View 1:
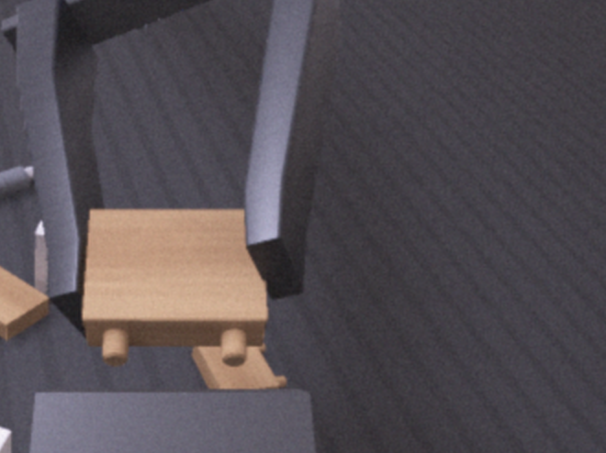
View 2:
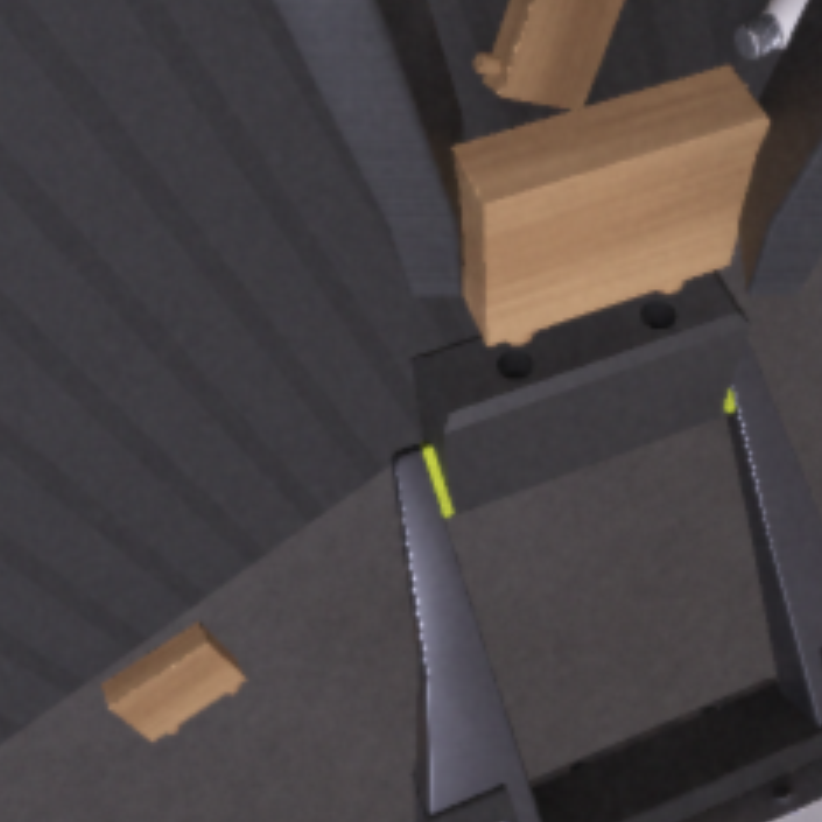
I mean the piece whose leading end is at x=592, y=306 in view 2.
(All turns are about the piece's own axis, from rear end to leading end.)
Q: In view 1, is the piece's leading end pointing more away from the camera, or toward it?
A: toward
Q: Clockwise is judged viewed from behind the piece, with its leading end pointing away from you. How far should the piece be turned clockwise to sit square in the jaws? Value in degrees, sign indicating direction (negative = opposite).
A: 22
